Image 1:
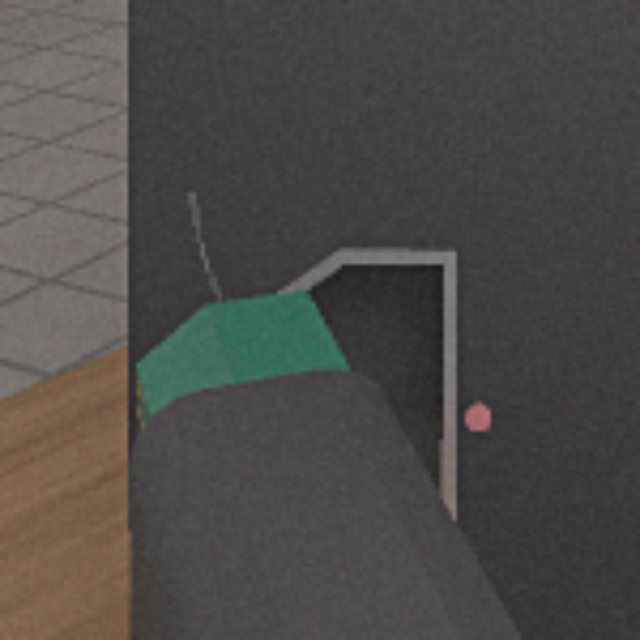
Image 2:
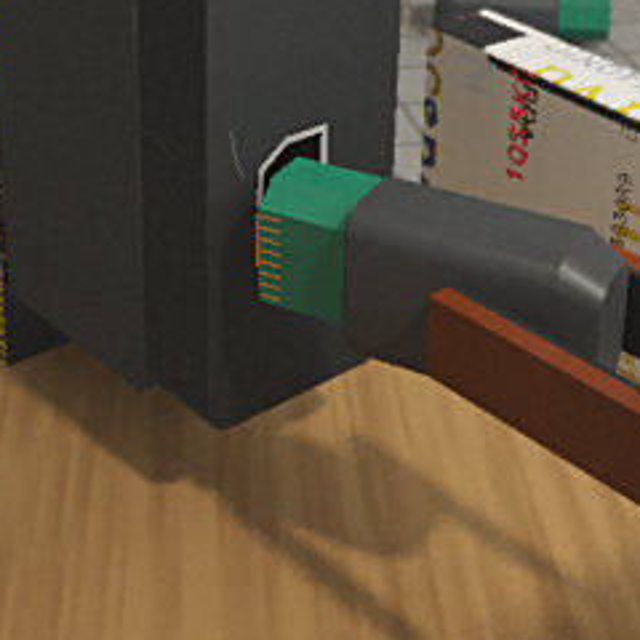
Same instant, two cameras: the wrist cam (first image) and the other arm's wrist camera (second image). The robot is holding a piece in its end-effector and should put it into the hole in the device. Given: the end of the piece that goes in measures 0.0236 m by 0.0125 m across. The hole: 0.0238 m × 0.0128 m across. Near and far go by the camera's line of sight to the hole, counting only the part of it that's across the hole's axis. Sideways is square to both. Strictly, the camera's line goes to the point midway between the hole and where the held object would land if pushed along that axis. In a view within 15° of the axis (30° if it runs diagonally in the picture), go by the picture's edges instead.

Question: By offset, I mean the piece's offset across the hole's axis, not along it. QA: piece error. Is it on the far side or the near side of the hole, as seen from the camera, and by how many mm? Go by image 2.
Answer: Near side, 7 mm
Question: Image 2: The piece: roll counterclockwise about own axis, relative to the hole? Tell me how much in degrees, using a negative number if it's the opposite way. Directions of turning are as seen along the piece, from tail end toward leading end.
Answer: 1
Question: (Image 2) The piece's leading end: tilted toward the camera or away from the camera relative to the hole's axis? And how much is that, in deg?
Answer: toward, 15°
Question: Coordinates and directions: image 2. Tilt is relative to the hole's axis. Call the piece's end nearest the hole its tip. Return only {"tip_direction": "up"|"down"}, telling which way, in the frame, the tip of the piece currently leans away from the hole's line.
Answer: {"tip_direction": "down"}
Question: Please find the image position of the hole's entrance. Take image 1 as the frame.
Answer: [360, 415]
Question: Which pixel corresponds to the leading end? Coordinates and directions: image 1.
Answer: [225, 459]
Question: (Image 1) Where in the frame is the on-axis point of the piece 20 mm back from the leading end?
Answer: [276, 605]
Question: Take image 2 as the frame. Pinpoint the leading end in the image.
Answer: [277, 237]
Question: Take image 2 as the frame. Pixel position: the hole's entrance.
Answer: [291, 205]
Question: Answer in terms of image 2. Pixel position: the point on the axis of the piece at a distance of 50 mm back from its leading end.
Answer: [577, 322]
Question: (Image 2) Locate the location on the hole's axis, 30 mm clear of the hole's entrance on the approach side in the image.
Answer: [420, 276]
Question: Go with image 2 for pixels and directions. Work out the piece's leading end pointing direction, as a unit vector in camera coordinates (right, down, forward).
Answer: [-0.86, -0.18, 0.48]
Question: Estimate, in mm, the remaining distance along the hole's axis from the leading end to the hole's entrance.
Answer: 7 mm
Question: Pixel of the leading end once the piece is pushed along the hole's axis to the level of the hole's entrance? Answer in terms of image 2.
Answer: [249, 221]
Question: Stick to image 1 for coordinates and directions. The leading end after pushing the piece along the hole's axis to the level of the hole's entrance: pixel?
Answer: [242, 413]
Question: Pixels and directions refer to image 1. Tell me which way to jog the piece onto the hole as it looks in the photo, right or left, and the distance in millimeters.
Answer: Right, 9 millimeters
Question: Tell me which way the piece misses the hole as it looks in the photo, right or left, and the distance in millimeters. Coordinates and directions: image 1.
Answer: Left, 9 millimeters
